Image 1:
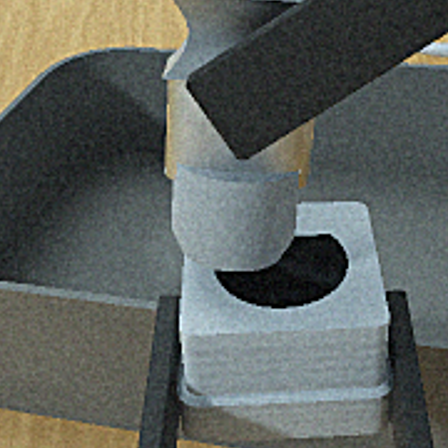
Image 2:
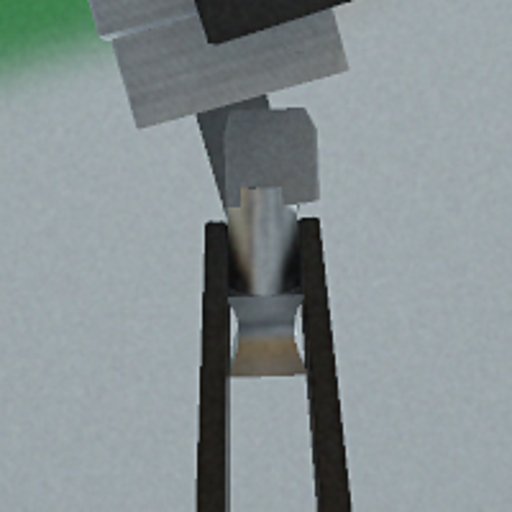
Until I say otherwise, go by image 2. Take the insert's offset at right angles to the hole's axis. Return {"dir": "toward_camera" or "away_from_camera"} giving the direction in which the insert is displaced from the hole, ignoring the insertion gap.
{"dir": "away_from_camera"}
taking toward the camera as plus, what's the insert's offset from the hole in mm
-8.0 mm
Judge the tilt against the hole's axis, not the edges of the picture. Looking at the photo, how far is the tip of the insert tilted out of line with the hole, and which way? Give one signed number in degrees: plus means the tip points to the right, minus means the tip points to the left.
14°
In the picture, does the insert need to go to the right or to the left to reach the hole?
It needs to go to the left.
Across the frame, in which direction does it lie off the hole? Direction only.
right
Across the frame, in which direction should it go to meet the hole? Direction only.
left
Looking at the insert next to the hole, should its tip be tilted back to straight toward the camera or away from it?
Its tip should be tilted back toward the camera.
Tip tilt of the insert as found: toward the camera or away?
As found, the tip is tilted 6° away from the camera.
